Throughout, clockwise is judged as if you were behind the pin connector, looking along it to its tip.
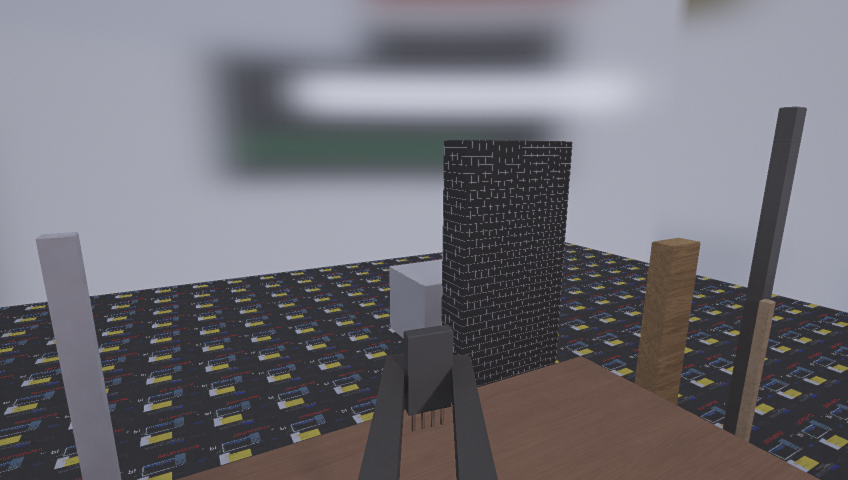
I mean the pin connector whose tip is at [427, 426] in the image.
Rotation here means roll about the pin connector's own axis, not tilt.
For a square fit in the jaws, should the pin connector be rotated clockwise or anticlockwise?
clockwise
